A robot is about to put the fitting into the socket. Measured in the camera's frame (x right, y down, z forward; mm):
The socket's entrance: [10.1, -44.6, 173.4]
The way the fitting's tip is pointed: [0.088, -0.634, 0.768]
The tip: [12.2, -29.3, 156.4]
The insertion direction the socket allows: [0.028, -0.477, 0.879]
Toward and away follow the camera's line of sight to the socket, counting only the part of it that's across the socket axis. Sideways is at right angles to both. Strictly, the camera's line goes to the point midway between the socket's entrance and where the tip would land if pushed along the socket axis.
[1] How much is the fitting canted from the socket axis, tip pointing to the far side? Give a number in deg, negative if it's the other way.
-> -10
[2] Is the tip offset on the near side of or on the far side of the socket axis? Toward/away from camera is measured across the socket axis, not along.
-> far side
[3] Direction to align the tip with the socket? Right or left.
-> left
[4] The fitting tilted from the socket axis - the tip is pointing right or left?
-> right
